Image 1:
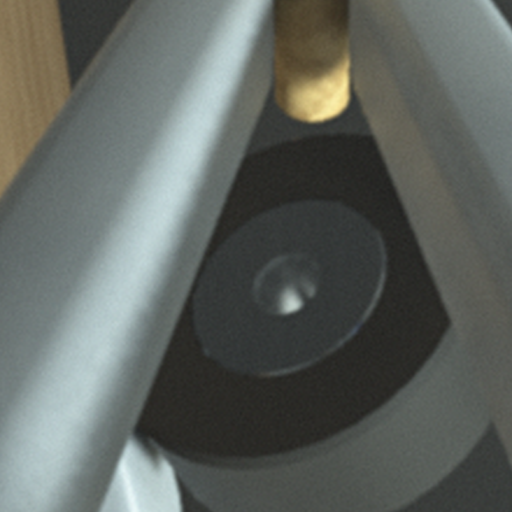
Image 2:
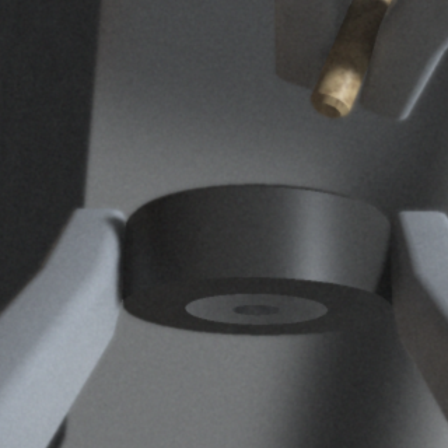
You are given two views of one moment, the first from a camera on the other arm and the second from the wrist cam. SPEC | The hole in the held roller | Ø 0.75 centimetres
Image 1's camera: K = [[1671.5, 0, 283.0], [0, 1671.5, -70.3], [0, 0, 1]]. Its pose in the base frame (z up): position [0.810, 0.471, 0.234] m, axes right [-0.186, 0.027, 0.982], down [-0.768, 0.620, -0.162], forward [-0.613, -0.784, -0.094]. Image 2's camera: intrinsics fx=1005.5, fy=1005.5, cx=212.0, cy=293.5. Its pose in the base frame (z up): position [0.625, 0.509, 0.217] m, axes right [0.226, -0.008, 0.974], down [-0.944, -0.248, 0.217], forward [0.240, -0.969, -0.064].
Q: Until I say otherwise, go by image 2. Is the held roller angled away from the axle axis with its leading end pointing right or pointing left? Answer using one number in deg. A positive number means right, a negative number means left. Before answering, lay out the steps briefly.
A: Leading end at (257, 226)
10 mm back along its center line: (256, 287)
If it were straight, that would be at (233, 282)
The difference has a component of 23.5 px right
At about 6.41 px/mm, that's 23.5 / 6.41 = 3.7 mm
Its tail end leans asin(3.7 / 10) = 22° that way, so its leading end points left
Answer: -22
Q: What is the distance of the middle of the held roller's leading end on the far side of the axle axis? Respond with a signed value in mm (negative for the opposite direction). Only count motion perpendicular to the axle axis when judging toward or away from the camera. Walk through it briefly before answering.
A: Image 2: leading end at (257, 226), axle at (327, 110)
Image 1: leading end at (286, 283), axle at (312, 102)
Let g be the gap along the axis, d the offset away from image 2's camera, and s the offset to the right in image 2
s ≈ -3.1 mm
In image 2 it looks 20.7 mm out along the axis: 0.91 g + 0.42 d = 20.7
In image 1 it looks 18.6 mm out along the axis: 0.72 g - 0.69 d - 0.08 s = 18.6
Solving: g = 23.6 mm, d = -1.9 mm
Answer: -1.9
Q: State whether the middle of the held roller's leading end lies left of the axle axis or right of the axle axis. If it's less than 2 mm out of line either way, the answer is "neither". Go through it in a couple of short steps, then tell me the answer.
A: Leading end at (257, 226), axle at (327, 110)
Gap along the axis ≈ 23.8 mm
Pushed straight on, it lands at (312, 98)
Its miss has a component of 18.5 px left
Scale that way ≈ 6.07 px/mm
Offset = 18.5 / 6.07 = 3.0 mm
Answer: left
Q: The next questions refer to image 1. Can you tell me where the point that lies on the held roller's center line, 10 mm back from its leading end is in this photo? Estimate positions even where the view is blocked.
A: (321, 337)
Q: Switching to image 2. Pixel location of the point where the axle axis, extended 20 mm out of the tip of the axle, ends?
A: (282, 216)
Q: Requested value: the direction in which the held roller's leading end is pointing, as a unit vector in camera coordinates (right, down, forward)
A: [0.02, -0.97, 0.23]
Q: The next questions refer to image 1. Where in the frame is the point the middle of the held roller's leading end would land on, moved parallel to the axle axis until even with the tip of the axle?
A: (282, 119)
